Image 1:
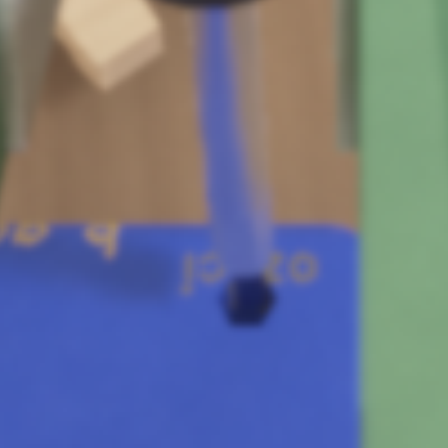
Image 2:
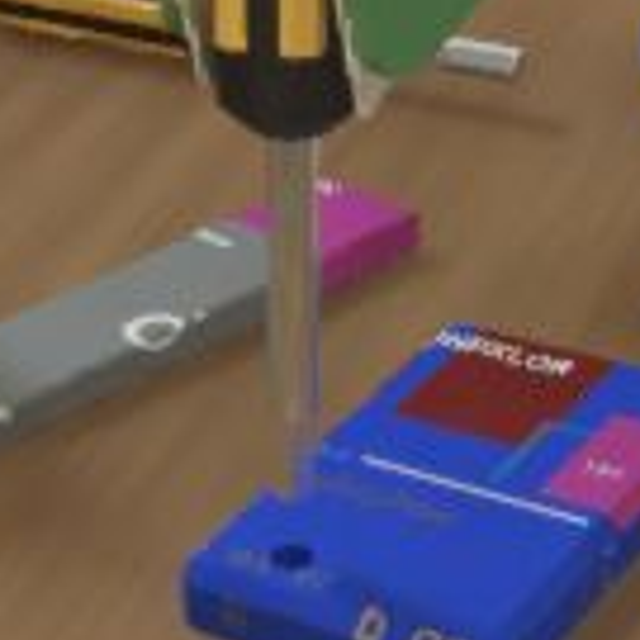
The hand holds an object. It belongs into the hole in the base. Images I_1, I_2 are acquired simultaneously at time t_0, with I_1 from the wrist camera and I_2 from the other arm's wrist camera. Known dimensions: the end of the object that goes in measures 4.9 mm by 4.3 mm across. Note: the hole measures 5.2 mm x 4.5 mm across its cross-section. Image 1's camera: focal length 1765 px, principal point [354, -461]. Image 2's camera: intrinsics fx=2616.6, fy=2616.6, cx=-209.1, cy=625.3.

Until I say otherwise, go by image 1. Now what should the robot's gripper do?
It's lined up and straight, so push it straight in.
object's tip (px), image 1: [243, 252]
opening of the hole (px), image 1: [247, 299]
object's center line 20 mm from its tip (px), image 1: [231, 120]
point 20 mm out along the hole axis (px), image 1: [236, 177]
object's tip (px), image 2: [292, 492]
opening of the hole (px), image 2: [292, 556]
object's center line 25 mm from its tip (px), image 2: [292, 280]
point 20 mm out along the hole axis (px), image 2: [292, 395]
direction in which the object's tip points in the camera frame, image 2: [0.11, 0.82, 0.57]
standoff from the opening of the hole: 8.2 mm
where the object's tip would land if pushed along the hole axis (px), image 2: [292, 556]
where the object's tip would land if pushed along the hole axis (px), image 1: [247, 299]
